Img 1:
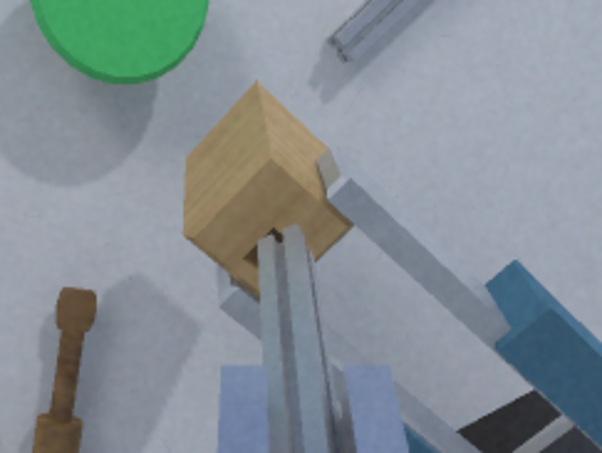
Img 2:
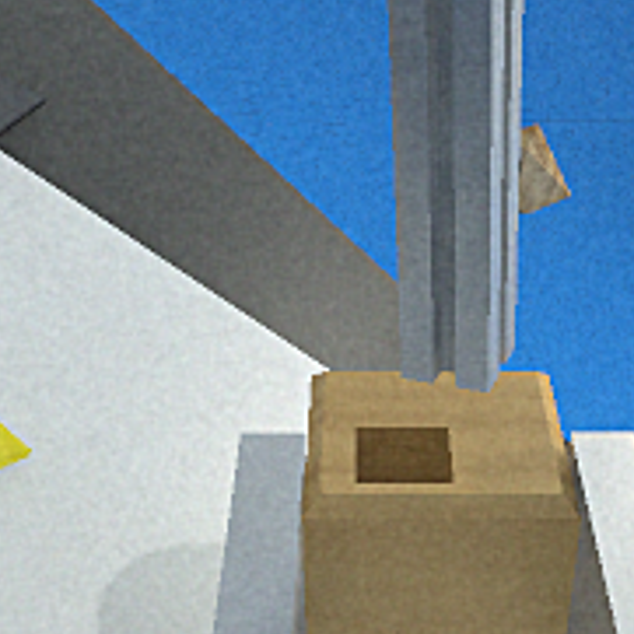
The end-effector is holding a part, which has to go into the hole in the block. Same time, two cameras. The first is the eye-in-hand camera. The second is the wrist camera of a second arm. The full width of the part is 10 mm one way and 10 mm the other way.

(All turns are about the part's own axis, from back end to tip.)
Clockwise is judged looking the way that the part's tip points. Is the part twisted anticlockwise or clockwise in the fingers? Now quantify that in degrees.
24° anticlockwise
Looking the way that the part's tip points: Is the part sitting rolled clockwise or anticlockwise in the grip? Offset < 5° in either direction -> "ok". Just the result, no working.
anticlockwise
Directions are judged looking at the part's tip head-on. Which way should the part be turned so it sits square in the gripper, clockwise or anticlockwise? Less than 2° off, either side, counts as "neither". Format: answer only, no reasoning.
anticlockwise
